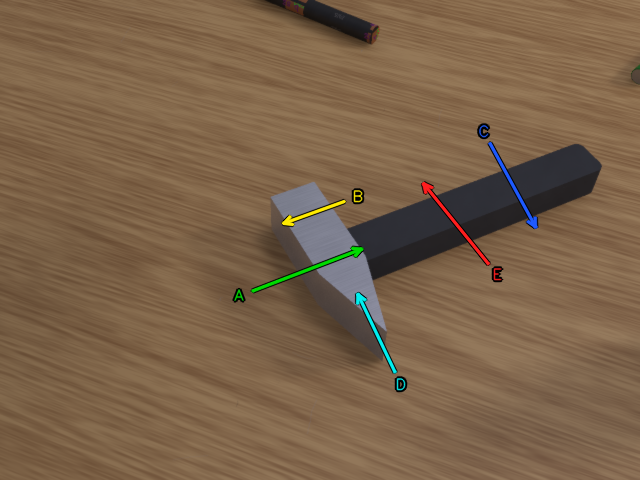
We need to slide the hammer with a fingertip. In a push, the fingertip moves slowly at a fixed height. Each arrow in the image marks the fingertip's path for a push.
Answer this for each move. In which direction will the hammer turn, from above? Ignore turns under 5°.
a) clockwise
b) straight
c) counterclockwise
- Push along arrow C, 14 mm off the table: a
